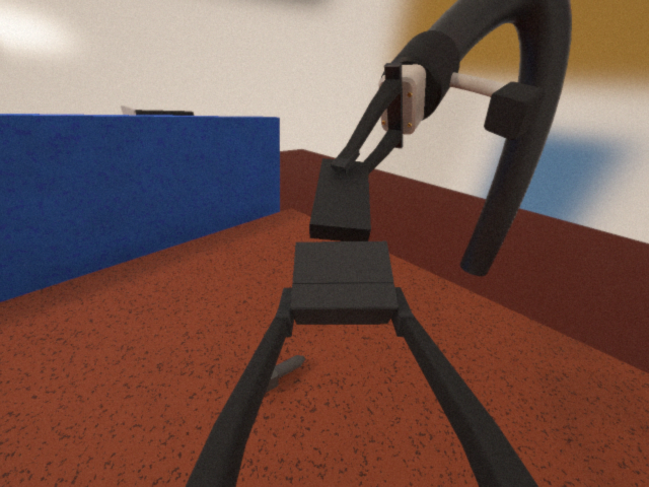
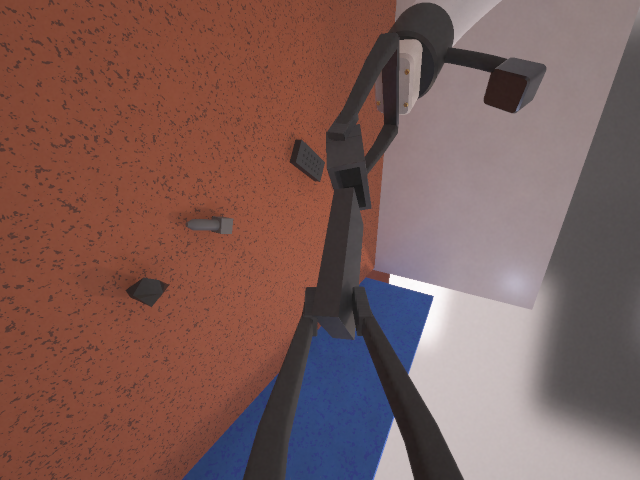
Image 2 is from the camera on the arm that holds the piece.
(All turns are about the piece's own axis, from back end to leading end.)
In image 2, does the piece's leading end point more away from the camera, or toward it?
away

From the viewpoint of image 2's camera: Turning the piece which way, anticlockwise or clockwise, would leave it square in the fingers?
clockwise
